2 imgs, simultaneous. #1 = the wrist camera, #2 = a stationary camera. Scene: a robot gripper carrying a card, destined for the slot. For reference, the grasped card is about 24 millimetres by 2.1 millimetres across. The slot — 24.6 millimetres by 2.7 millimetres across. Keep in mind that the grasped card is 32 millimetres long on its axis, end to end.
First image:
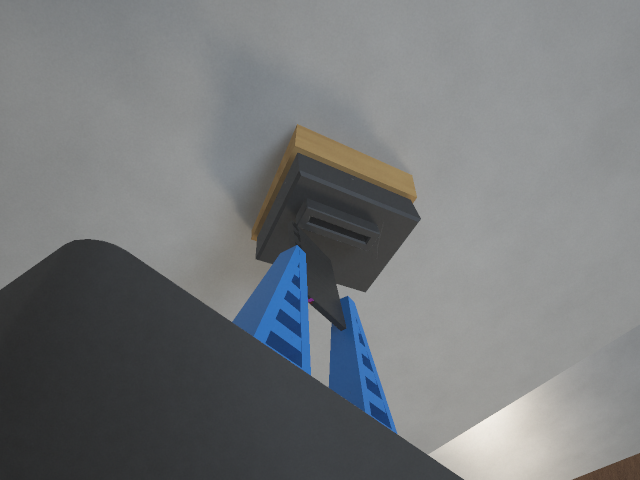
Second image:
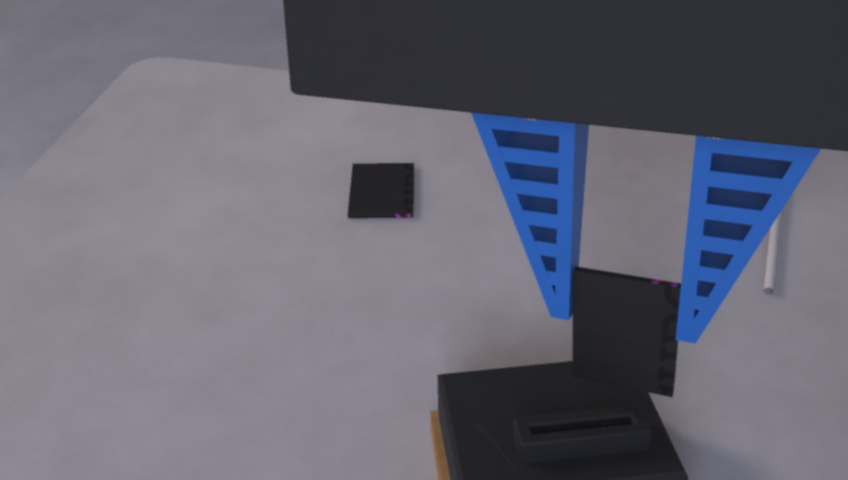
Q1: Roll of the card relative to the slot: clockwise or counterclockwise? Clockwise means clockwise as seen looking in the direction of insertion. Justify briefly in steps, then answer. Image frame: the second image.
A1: Across its leading end, its midline runs from (573, 374) to (673, 395)
Matched to the slot, that would run from (573, 391) to (671, 377)
So it's rolled about 29° clockwise
So: Clockwise

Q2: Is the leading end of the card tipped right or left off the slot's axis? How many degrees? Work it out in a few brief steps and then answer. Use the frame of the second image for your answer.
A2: Leading end at (622, 384)
30 mm back along its center line: (626, 284)
If it were straight, that would be at (634, 283)
The difference has a component of 7.3 px left
At about 4.62 px/mm, that's 7.3 / 4.62 = 1.6 mm
Its back end leans asin(1.6 / 30) = 3° that way, so its leading end points right
So: Right, 3 deg

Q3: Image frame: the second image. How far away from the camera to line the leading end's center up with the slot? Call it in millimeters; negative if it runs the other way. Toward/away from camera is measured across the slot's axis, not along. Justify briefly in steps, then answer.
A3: The second image: leading end at (622, 384), slot at (582, 423)
The first image: leading end at (310, 242), slot at (339, 230)
Let g be the gap along the axis, d the offset away from the second image's camera, and s the offset to the right in the second image
s ≈ 8.4 mm
In the second image it looks 10.3 mm out along the axis: 0.72 g + 0.7 d - 0.02 s = 10.3
In the first image it looks -11.1 mm across the axis (right is positive): -0.85 d - 0.53 s = -11.1
Solving: g = 6.9 mm, d = 7.8 mm
So: -7.8

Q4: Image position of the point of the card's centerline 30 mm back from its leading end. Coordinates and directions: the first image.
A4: (321, 306)

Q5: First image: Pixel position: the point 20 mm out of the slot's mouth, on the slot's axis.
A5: (346, 265)

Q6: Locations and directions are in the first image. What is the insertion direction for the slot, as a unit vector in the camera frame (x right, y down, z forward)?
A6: [-0.09, -0.60, 0.79]

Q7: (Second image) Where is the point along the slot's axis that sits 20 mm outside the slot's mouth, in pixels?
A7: (587, 359)

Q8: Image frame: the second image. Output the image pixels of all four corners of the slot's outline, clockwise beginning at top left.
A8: (530, 424), (630, 414), (633, 422), (532, 432)

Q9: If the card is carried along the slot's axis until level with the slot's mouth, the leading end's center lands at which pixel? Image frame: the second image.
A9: (619, 406)

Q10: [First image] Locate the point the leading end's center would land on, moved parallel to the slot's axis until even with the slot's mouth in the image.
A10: (308, 230)

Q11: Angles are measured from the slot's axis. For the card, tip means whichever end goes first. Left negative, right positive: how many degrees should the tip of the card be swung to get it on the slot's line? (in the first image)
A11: 2°
